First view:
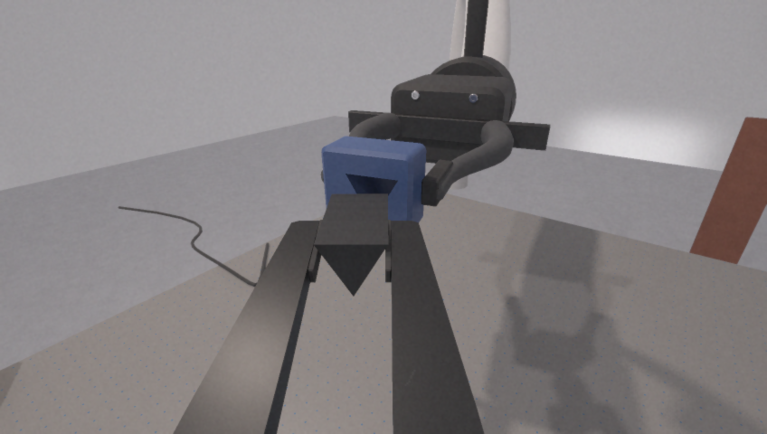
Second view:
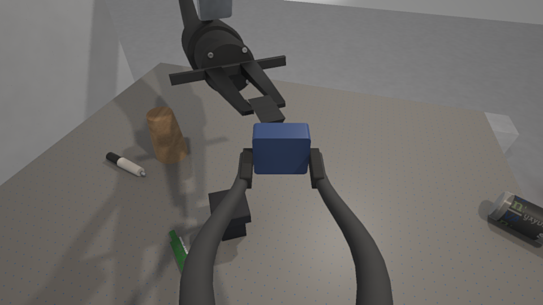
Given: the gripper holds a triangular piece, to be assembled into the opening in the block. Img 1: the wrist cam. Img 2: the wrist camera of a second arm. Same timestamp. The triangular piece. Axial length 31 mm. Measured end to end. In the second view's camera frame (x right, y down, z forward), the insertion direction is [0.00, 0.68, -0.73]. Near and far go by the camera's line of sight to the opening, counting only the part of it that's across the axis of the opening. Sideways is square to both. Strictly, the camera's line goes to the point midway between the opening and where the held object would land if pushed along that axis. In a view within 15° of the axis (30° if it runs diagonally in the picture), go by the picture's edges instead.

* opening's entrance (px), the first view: [371, 192]
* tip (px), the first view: [360, 208]
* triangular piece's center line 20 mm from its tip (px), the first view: [355, 239]
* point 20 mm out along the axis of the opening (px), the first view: [345, 216]
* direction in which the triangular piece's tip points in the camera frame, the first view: [0.00, -0.45, 0.89]
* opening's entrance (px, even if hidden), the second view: [276, 139]
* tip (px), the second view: [273, 126]
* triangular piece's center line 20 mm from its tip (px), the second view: [263, 110]
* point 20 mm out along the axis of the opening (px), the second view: [276, 120]
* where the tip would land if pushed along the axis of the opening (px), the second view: [273, 139]
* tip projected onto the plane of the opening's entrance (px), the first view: [376, 193]
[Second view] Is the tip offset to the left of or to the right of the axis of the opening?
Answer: left
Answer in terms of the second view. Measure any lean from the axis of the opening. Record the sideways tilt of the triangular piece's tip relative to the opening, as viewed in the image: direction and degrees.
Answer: Right, 21.0°
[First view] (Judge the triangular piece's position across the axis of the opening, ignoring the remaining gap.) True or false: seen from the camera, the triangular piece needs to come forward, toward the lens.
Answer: False
